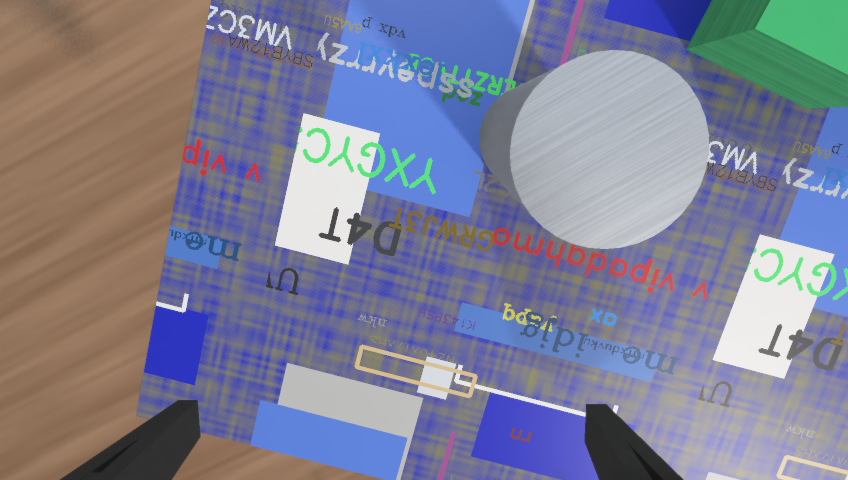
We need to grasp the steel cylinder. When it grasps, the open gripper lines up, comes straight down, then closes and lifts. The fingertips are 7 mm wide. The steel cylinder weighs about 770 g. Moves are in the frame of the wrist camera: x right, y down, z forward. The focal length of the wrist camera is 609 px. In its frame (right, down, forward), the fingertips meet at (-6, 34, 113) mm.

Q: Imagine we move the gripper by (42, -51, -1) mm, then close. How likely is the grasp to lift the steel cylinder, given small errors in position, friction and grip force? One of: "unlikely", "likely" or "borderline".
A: borderline

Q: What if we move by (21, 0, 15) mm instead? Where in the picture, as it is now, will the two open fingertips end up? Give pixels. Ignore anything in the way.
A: (323, 397) and (665, 400)

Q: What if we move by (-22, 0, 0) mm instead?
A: (84, 418) and (468, 422)
